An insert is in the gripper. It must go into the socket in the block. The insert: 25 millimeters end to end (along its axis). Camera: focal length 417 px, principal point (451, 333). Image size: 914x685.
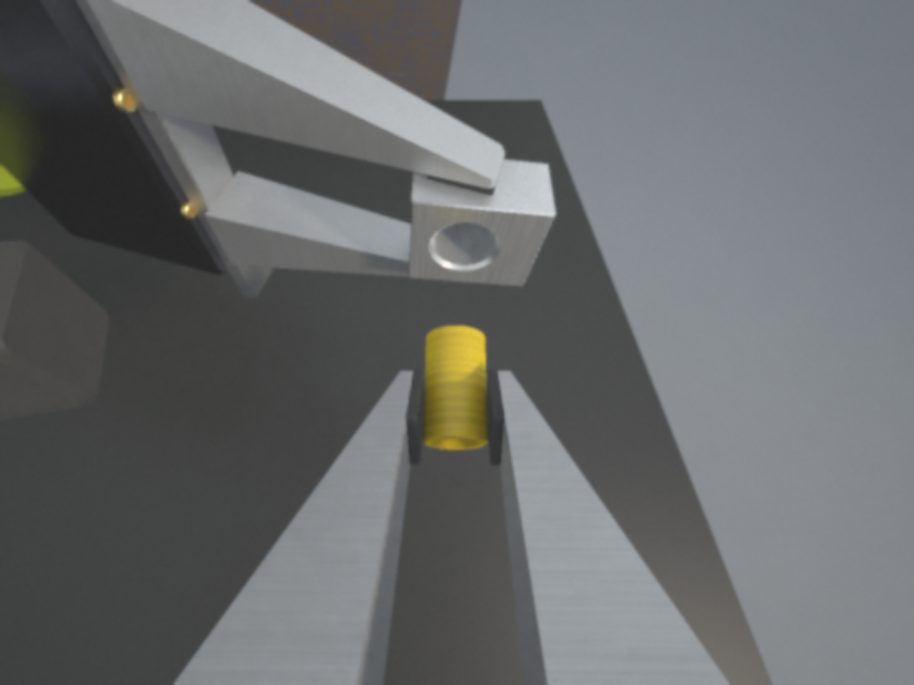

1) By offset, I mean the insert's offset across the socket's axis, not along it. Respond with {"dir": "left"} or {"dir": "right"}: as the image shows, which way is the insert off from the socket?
{"dir": "left"}

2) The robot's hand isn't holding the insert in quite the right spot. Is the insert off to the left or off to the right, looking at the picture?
It's off to the left.

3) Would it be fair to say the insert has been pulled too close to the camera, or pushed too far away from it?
pushed

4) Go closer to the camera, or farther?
Closer.

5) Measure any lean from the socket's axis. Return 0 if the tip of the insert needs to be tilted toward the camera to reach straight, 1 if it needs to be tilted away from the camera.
1
